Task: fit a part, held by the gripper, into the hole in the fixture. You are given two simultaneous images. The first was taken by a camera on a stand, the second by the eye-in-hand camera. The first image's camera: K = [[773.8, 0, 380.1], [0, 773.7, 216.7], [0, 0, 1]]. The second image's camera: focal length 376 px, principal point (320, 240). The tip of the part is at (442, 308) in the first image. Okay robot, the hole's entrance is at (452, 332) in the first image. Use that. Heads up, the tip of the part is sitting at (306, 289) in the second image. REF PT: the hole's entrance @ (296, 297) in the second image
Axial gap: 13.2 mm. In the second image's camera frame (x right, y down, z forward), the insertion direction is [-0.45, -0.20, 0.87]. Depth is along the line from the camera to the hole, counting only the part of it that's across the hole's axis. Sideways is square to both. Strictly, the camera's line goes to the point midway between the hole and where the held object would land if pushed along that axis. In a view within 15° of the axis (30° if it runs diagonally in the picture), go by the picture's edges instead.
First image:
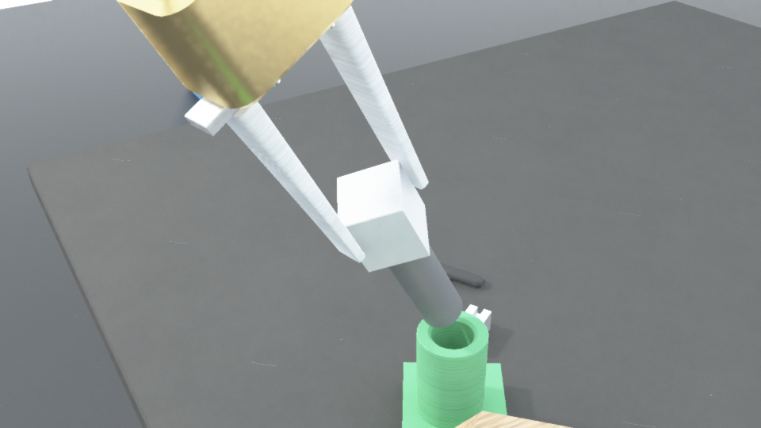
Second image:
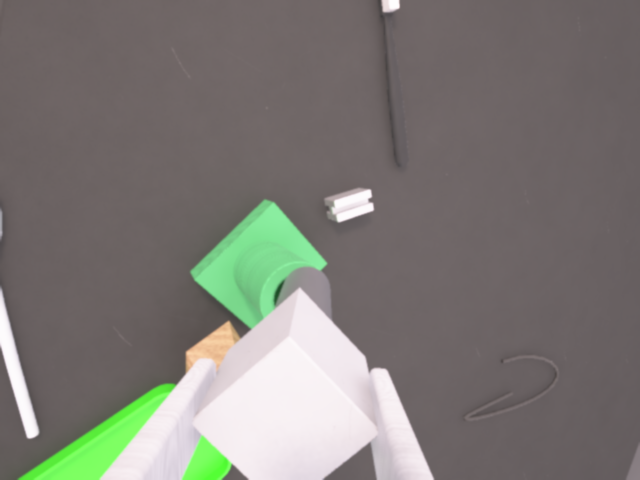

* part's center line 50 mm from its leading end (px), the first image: (415, 267)
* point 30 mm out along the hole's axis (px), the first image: (454, 295)
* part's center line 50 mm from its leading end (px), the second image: (301, 322)
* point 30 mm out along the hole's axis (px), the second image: (317, 316)
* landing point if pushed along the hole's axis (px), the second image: (297, 282)
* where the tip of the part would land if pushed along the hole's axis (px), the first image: (441, 324)

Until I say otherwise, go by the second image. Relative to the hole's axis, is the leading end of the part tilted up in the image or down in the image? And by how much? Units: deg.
up, 16°

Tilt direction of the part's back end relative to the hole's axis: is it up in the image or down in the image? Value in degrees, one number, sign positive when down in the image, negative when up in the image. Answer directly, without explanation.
16

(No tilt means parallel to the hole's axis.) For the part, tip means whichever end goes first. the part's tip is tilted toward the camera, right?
no

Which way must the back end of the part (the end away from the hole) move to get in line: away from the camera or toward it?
Away from the camera

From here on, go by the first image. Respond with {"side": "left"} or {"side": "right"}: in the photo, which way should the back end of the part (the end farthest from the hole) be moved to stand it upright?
{"side": "right"}

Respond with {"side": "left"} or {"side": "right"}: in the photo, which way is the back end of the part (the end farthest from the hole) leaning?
{"side": "left"}
